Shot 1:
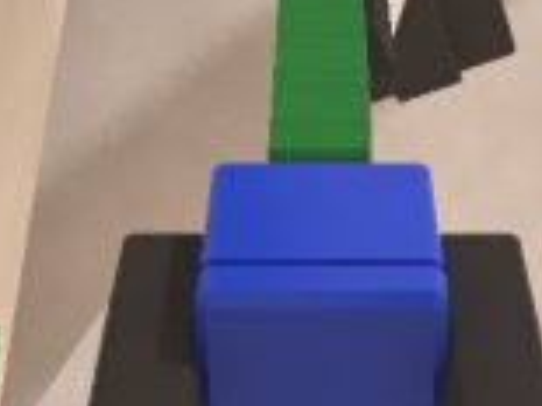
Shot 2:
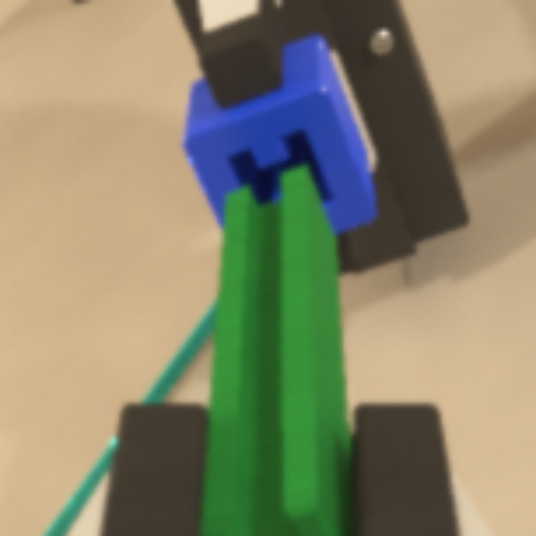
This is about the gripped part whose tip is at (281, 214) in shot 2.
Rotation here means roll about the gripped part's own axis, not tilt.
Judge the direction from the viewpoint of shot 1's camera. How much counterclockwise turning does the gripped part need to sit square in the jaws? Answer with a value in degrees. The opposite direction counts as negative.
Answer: +21.6

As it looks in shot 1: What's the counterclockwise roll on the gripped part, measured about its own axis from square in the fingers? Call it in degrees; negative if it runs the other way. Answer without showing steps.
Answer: -21.6

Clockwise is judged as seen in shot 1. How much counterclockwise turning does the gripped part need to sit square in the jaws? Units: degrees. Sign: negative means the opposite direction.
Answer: +21.6

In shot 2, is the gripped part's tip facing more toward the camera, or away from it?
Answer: away

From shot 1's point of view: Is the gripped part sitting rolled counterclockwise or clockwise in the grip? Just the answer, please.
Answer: clockwise
